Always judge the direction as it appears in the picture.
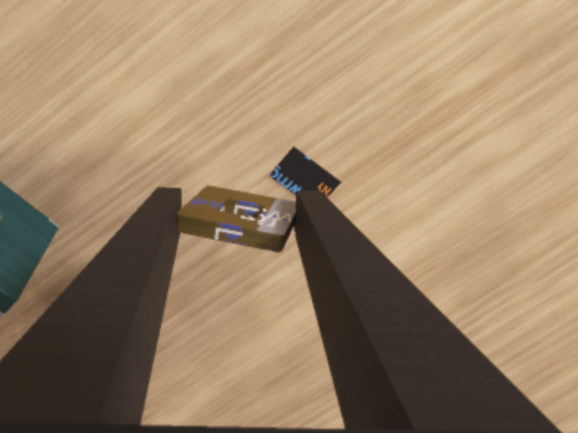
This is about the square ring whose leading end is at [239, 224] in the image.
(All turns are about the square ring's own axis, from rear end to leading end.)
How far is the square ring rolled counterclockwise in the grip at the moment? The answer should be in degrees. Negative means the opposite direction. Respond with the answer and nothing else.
-14.5
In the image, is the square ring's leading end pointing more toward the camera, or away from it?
away
